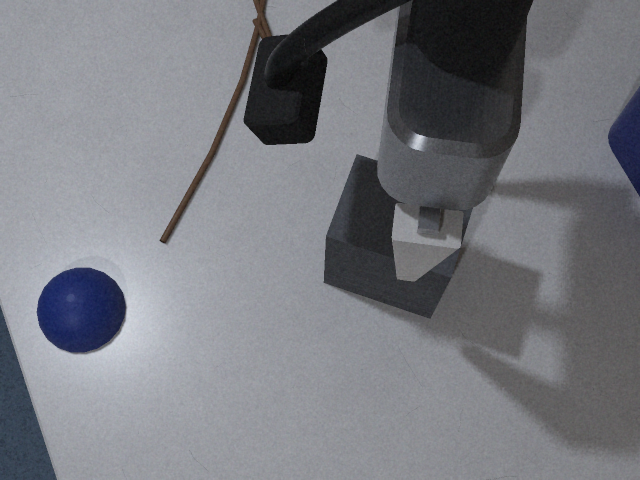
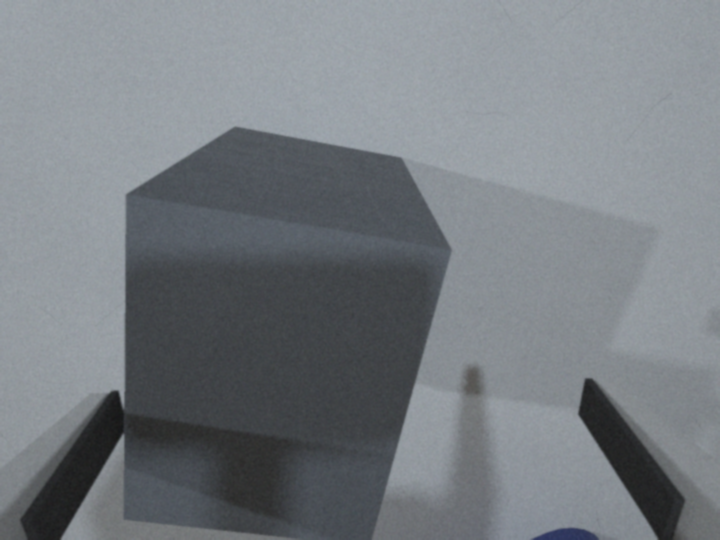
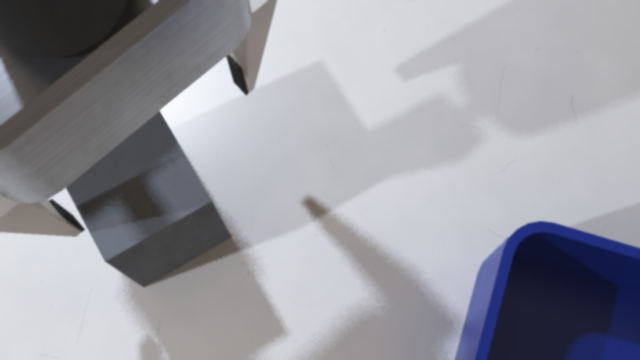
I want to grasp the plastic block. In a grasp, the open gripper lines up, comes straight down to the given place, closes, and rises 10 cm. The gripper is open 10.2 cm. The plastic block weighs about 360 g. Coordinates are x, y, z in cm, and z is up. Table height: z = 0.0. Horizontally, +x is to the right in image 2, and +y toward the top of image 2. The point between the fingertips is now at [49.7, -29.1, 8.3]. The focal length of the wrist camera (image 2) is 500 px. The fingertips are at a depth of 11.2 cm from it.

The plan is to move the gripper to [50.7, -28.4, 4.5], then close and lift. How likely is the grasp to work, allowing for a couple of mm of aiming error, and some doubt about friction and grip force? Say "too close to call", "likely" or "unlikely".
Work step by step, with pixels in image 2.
Open fingertips: [210, 300] and [564, 292]
Their height above the table: 4.5 cm
Way in: a finger hits the plastic block at [151, 417].
Answer: unlikely
